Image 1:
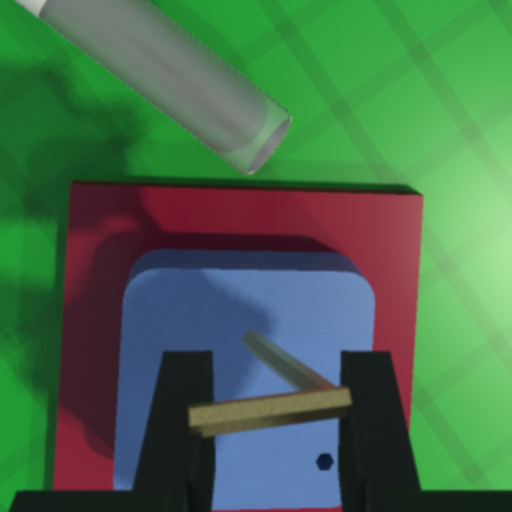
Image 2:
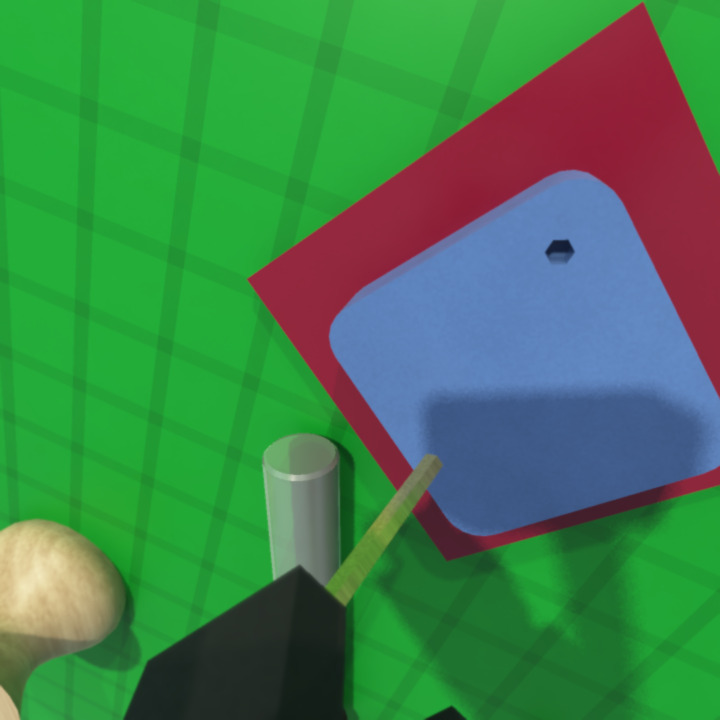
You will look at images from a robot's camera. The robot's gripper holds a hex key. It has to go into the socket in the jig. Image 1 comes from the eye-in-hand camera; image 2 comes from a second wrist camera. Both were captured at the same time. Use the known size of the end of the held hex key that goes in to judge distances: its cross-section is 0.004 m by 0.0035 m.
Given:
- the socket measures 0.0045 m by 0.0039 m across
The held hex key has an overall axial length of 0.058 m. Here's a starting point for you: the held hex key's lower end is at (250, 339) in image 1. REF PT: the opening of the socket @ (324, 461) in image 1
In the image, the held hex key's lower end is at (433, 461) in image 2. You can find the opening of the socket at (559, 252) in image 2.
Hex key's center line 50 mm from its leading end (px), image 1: (319, 392)
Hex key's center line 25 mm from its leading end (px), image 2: (359, 563)
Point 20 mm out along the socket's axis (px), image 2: (572, 289)
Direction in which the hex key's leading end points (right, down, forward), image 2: [0.52, -0.43, 0.74]
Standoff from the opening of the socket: 12 mm
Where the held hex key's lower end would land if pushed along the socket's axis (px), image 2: (441, 426)
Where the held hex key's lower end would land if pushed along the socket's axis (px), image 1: (246, 316)
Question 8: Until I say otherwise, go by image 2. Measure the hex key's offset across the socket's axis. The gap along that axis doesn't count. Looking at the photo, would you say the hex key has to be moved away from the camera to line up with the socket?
No
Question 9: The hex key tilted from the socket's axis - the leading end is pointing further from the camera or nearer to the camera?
Nearer
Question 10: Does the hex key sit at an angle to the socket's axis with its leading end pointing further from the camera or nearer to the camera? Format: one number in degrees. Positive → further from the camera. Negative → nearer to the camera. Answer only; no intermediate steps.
-3
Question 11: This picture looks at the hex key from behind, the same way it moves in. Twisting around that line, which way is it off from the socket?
Counterclockwise.
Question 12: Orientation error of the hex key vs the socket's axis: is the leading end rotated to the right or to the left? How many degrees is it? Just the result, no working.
Right, 16°
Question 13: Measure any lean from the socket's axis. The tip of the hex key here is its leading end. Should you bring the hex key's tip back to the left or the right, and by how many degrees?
The left, 16°
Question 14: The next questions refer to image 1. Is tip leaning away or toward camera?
away
